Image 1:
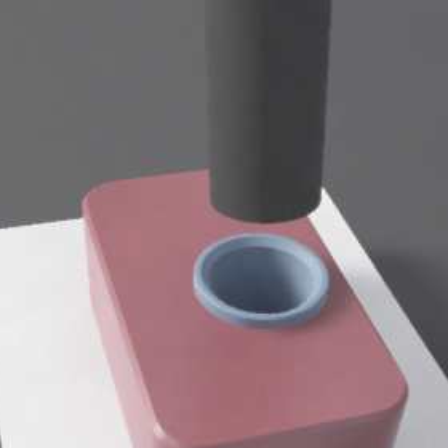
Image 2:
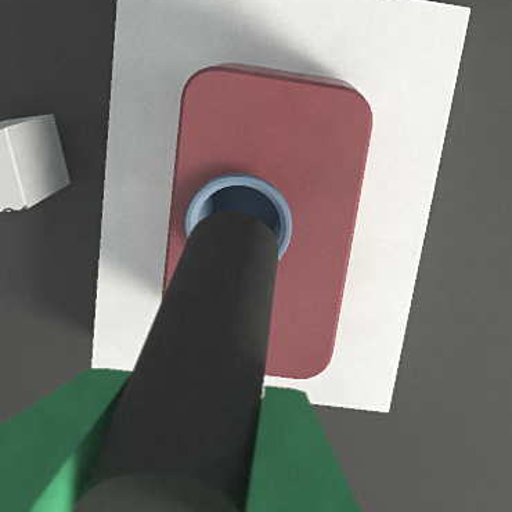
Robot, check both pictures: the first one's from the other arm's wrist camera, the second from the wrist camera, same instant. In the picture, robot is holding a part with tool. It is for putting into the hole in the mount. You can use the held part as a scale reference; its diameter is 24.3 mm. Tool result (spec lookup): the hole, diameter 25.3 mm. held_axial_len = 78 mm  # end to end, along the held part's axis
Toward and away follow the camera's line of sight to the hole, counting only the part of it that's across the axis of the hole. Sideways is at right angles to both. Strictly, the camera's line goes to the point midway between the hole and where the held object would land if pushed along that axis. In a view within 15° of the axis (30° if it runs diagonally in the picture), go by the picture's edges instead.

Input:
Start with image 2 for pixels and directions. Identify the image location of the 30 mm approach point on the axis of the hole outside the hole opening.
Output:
(223, 264)

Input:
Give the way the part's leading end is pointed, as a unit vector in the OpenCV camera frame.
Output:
[-0.03, -0.39, 0.92]

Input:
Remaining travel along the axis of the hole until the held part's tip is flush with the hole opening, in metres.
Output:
0.021 m

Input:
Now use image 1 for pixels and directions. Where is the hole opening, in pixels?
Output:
(261, 273)

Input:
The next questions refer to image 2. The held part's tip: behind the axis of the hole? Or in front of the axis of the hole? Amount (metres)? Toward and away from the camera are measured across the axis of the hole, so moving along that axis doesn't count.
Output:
in front, 0.001 m

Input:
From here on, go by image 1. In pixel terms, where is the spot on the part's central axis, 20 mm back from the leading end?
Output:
(266, 107)

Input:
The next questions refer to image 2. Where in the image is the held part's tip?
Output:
(232, 251)

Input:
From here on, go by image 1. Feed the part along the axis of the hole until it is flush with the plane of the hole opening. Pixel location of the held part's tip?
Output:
(258, 274)

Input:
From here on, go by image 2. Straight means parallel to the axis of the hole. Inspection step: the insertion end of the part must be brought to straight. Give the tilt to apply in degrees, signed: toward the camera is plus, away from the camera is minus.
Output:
-9°

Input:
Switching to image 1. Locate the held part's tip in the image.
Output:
(265, 198)

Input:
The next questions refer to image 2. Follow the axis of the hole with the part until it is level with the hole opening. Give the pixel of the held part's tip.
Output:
(241, 226)

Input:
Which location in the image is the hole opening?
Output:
(238, 227)

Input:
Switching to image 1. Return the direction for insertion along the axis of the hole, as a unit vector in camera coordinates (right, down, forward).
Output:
[-0.05, 0.69, 0.72]

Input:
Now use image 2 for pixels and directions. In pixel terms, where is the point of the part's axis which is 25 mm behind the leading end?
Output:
(217, 308)

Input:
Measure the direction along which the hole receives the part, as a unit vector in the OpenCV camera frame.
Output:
[-0.04, -0.23, 0.97]
